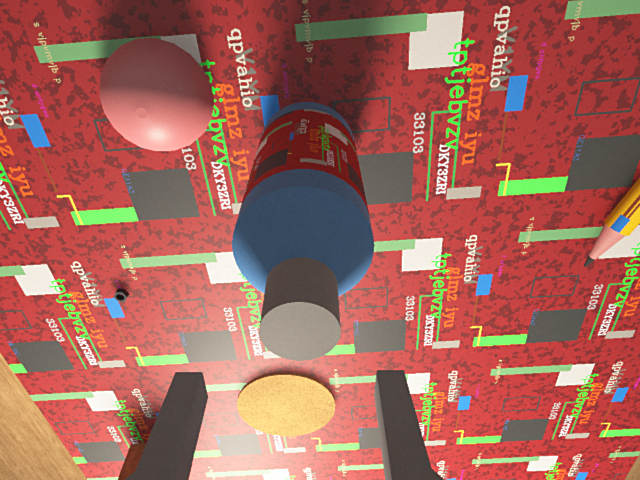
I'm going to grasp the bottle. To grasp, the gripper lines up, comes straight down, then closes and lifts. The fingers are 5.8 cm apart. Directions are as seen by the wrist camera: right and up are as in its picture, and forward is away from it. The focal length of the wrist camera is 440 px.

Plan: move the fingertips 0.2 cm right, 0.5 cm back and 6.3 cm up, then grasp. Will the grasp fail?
Yes

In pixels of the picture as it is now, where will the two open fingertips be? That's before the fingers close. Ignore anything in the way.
(209, 199) and (384, 197)
